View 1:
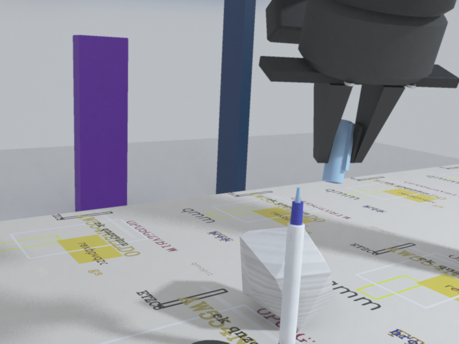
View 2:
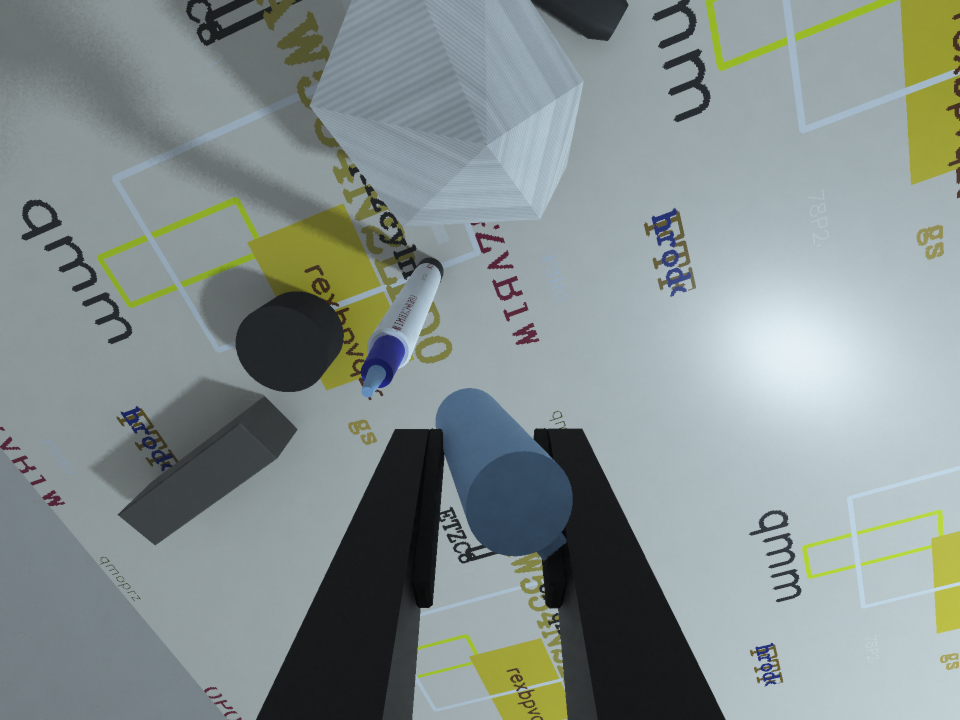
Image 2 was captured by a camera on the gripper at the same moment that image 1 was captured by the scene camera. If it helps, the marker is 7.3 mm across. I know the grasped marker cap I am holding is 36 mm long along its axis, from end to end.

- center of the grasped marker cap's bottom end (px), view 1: (332, 182)
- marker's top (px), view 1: (298, 187)
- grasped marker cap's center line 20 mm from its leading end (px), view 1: (337, 148)
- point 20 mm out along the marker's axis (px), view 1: (301, 153)
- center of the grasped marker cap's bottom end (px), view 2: (468, 420)
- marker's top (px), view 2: (367, 392)
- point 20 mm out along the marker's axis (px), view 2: (337, 450)
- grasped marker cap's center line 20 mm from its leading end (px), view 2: (490, 456)
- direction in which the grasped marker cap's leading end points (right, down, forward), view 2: [-0.18, -0.13, 0.98]
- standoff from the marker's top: 3.8 mm
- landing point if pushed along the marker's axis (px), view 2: (469, 410)
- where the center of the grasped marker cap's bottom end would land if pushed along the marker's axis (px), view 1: (331, 188)

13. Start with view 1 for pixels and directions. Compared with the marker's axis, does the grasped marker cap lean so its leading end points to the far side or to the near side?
near side

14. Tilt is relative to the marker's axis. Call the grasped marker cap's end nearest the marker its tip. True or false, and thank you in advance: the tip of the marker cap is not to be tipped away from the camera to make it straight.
False

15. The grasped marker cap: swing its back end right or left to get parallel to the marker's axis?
left

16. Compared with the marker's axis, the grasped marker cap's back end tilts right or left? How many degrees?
5° right

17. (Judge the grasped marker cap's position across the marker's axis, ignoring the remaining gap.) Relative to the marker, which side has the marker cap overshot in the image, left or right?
Right

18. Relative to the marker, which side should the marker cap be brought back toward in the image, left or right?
Left

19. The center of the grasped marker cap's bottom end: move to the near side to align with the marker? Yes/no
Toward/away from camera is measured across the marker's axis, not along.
yes

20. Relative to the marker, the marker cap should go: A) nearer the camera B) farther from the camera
A
